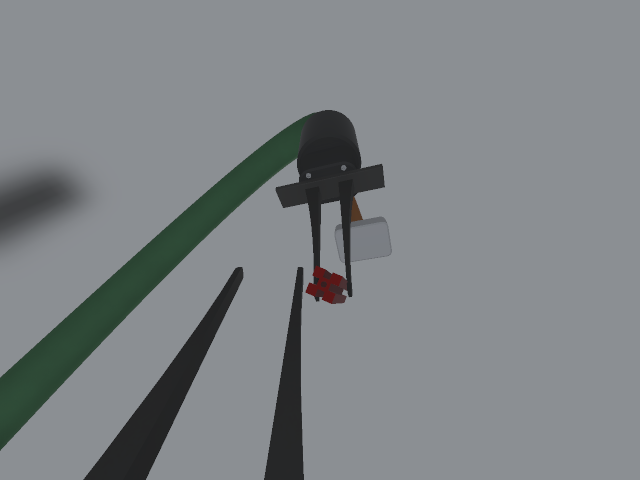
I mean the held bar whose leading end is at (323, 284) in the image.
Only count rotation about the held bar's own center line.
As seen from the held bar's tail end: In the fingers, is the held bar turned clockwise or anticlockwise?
Anticlockwise
